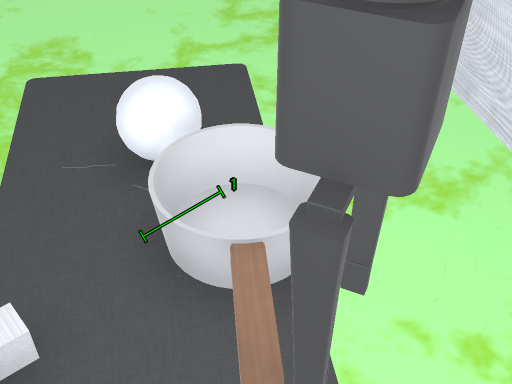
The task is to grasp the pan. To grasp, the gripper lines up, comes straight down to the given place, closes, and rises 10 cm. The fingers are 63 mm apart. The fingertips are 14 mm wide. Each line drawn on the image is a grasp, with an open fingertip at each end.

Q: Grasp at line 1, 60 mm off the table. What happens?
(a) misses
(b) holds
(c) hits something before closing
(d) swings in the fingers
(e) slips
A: a
